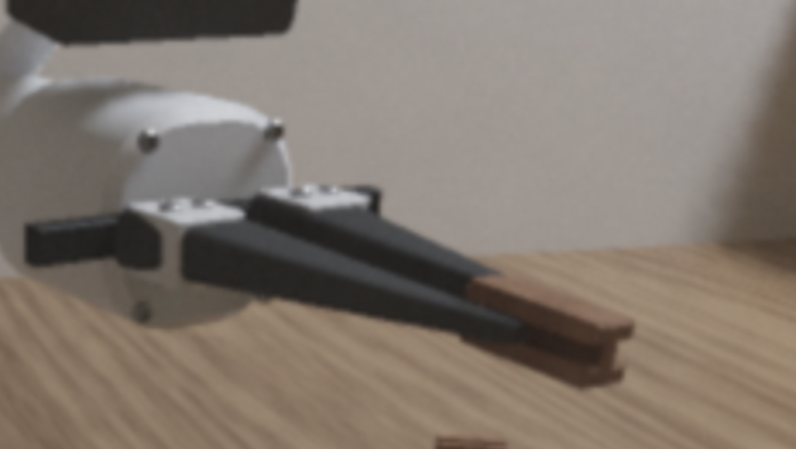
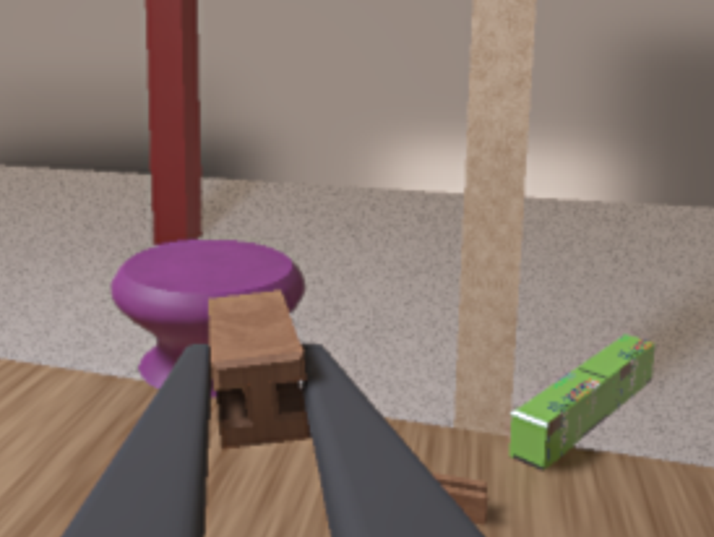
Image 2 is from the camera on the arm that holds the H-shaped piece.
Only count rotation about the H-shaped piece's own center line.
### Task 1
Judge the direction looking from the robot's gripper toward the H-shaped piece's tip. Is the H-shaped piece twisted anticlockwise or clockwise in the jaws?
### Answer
Anticlockwise

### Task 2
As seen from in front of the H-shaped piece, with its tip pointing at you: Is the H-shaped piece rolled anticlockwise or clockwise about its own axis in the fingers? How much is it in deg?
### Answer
Clockwise, 5.4 deg

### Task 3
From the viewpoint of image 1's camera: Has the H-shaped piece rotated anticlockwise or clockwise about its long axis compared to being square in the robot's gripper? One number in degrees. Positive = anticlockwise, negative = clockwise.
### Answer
-5.4
